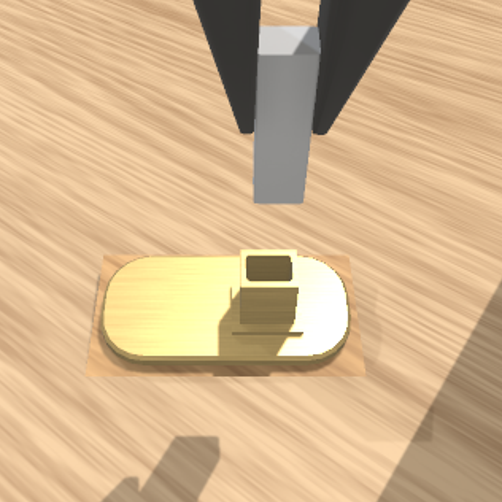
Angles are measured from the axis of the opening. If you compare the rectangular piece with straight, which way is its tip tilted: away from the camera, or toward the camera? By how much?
Away from the camera, 5 degrees

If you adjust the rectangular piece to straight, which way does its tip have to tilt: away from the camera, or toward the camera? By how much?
Toward the camera, 5 degrees

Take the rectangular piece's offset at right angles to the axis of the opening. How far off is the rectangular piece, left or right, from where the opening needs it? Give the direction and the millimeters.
0.7 mm right

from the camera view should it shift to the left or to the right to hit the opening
to the left

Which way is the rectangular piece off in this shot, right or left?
It's off to the right.

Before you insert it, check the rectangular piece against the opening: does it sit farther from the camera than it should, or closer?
Closer

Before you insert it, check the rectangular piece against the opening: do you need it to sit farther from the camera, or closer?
Farther

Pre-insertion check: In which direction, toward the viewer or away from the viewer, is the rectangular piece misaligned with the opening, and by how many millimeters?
Toward the viewer, 6.8 mm
